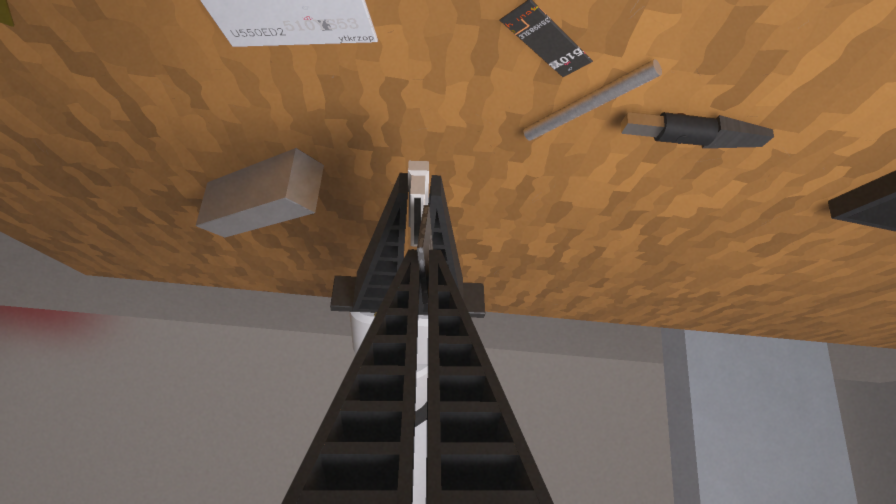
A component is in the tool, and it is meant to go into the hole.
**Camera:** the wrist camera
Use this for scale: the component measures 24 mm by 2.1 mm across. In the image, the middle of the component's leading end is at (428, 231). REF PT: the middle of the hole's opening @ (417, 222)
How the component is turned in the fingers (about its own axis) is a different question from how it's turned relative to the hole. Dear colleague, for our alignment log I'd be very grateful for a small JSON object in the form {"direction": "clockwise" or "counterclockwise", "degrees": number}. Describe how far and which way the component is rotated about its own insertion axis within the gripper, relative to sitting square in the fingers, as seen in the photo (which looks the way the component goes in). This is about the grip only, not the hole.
{"direction": "counterclockwise", "degrees": 6}
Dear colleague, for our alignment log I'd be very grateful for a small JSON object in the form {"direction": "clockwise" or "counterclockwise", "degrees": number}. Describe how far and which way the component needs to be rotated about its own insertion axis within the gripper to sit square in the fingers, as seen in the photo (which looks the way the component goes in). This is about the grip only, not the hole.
{"direction": "clockwise", "degrees": 6}
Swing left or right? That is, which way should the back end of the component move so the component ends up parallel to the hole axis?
right
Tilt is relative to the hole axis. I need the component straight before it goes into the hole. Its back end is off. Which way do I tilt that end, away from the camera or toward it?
Away from the camera.
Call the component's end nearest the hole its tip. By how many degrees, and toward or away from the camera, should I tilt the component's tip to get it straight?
9 degrees, toward the camera.
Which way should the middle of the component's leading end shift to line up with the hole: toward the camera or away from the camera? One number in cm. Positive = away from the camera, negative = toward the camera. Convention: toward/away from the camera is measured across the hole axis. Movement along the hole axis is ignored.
+0.13
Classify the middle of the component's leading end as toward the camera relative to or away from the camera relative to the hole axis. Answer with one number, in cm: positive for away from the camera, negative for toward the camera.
-0.13
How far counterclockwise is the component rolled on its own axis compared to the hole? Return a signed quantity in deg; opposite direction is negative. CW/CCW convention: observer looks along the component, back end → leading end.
+6
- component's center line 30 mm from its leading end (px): (423, 273)
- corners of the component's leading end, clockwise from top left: (423, 204), (429, 204), (433, 256), (428, 256)
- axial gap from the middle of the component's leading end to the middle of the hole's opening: 0.73 cm
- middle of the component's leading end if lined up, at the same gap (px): (416, 233)
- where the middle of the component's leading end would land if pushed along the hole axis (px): (429, 219)
